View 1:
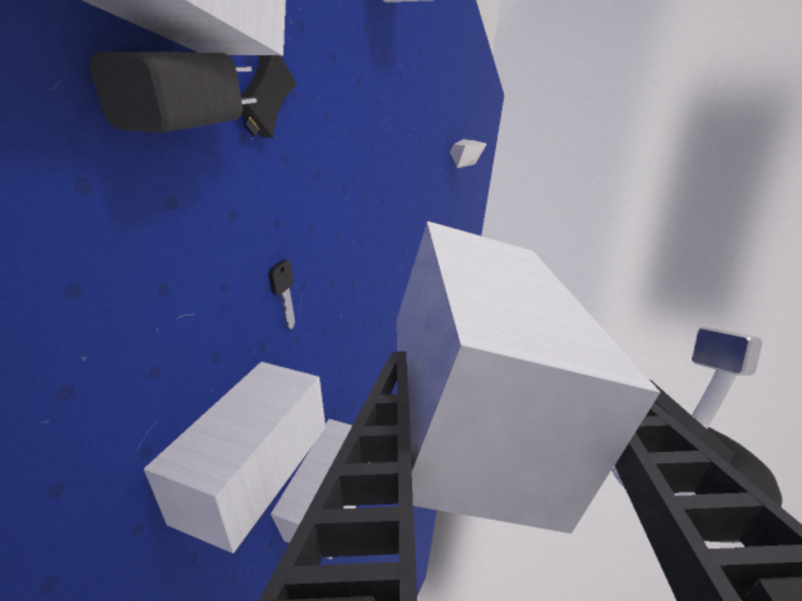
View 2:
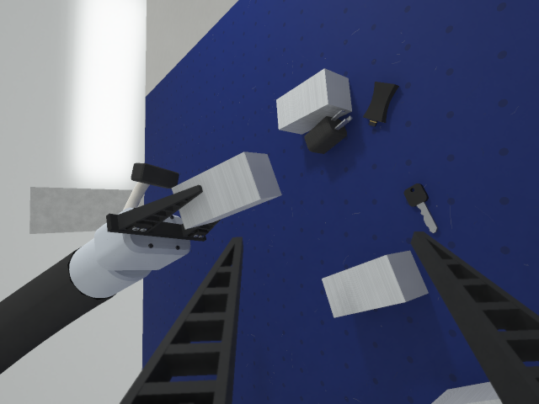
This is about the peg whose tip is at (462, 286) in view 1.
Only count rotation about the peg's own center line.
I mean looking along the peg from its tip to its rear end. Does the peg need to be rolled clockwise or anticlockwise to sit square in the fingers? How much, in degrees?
clockwise, 17°
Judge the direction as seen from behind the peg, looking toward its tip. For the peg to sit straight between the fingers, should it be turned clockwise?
no
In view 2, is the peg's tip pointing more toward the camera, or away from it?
toward
